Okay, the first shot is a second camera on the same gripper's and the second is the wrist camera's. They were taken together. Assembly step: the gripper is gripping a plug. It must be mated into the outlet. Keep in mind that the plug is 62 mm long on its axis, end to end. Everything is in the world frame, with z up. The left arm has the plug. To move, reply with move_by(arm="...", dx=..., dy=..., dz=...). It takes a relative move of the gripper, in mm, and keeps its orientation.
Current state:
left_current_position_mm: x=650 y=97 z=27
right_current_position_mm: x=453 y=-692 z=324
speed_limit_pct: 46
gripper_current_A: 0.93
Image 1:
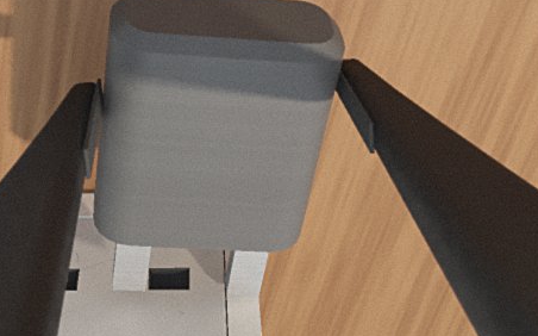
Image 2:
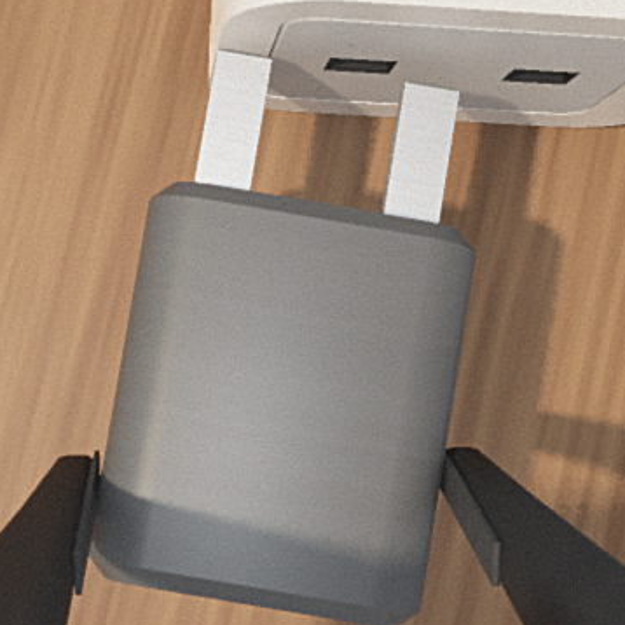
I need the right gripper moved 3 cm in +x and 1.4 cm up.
move_by(arm="right", dx=30, dy=0, dz=14)
